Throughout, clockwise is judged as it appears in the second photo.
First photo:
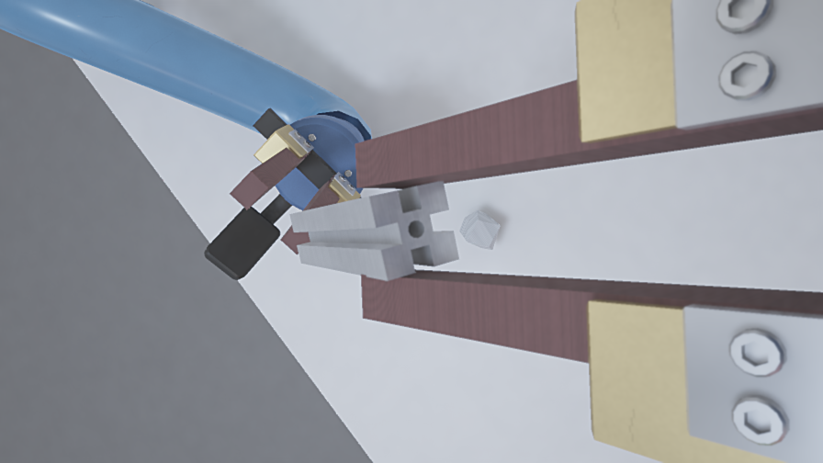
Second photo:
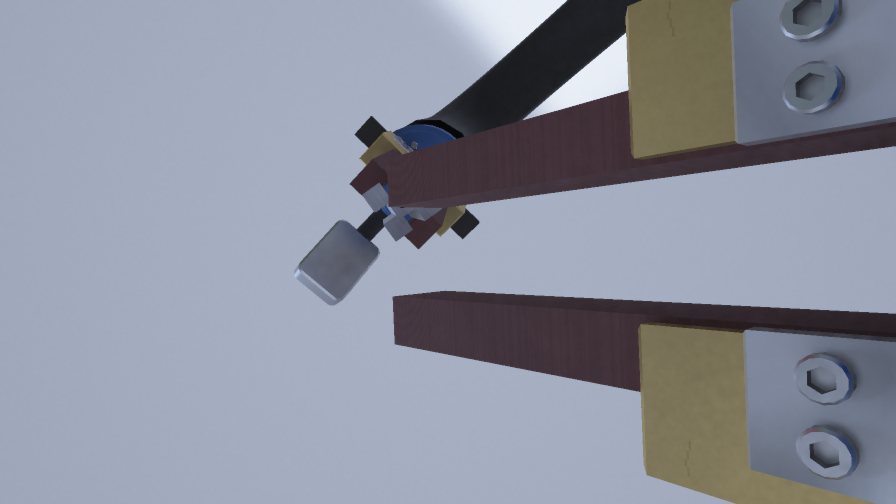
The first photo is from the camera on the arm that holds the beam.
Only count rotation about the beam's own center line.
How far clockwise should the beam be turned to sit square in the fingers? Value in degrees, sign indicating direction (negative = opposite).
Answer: -11
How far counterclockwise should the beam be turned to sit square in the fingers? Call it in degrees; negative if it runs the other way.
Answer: 11
